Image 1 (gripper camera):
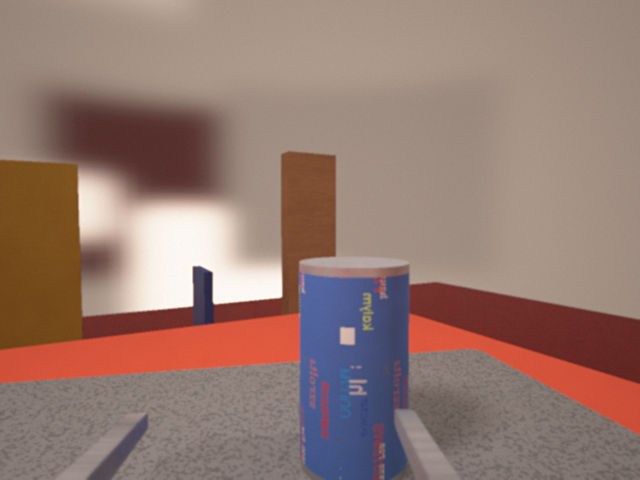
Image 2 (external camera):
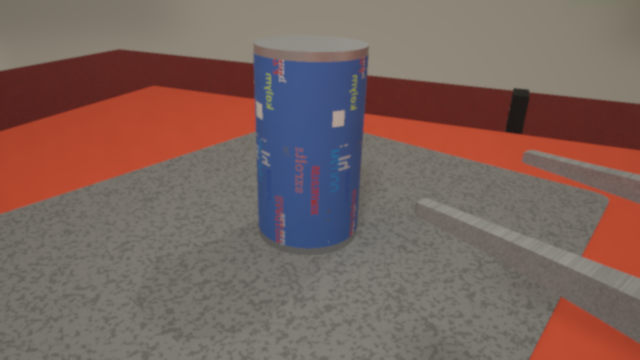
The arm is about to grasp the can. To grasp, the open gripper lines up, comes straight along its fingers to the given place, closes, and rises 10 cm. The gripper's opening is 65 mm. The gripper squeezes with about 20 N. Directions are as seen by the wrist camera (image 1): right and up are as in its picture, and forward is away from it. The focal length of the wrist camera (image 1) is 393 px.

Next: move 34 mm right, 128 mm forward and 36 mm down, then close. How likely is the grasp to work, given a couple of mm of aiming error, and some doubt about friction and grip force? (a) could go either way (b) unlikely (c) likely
a

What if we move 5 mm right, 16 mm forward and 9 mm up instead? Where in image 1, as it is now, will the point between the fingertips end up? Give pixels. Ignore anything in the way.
(295, 366)

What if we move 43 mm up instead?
(272, 255)

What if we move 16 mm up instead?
(272, 356)

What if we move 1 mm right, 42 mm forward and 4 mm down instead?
(288, 377)

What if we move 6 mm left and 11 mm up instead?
(249, 377)

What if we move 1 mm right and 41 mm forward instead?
(288, 368)

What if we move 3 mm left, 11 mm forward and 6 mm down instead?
(266, 422)

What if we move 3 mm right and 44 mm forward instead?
(294, 365)
